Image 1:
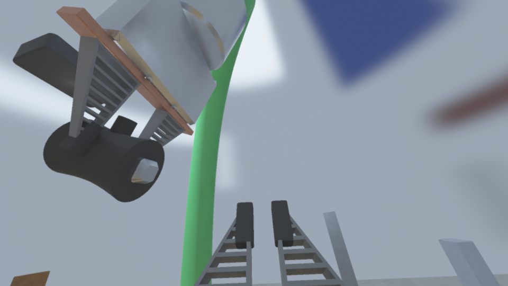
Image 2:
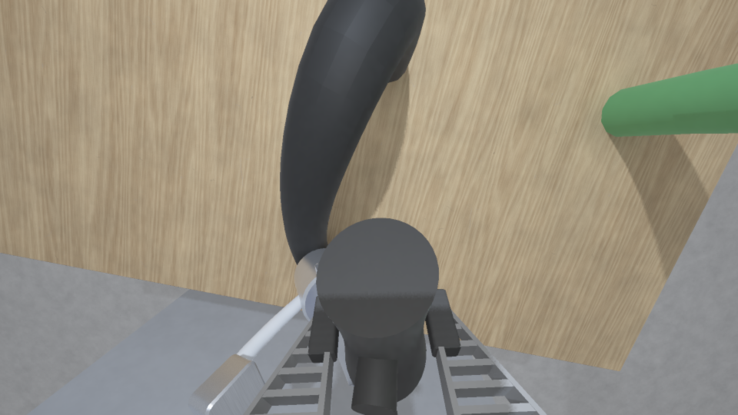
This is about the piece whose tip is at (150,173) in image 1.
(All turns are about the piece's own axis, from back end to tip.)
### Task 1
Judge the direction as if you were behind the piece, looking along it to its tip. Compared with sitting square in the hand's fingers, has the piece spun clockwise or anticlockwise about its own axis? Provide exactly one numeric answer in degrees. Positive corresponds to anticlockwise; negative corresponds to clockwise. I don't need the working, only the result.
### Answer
-8

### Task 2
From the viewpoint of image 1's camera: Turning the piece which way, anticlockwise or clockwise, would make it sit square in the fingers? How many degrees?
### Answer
Clockwise, 8°

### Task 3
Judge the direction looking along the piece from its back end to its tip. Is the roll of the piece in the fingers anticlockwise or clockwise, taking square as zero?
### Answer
Clockwise
